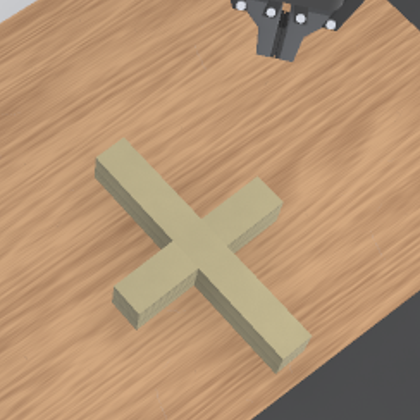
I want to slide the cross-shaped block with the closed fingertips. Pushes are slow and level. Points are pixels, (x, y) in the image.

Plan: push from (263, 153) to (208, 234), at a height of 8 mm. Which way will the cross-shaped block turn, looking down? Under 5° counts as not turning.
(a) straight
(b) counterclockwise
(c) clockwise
c
